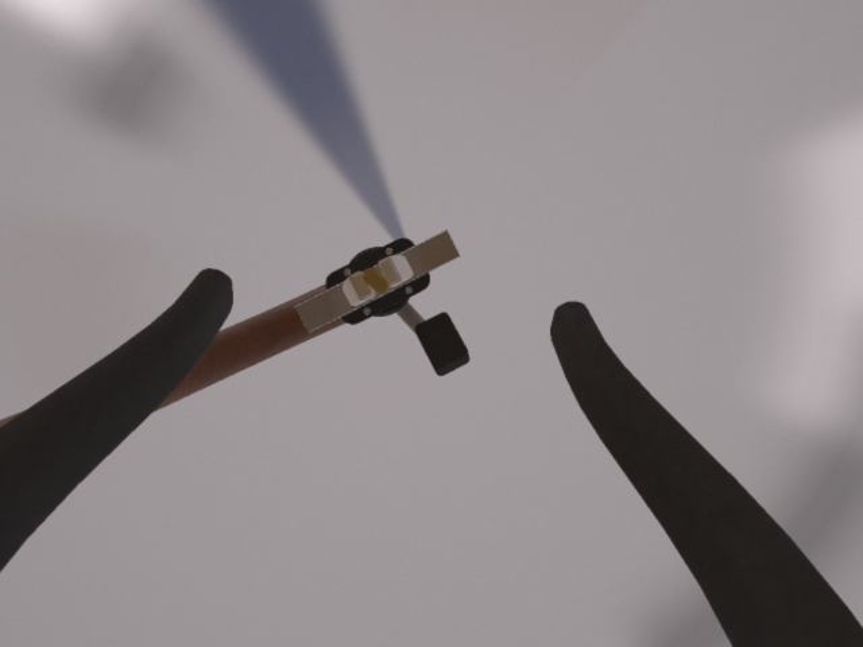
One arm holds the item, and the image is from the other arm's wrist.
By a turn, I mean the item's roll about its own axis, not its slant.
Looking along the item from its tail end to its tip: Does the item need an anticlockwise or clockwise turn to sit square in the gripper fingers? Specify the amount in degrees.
anticlockwise, 19 degrees
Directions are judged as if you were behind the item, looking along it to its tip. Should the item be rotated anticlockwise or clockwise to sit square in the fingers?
anticlockwise
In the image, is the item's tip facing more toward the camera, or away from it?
toward
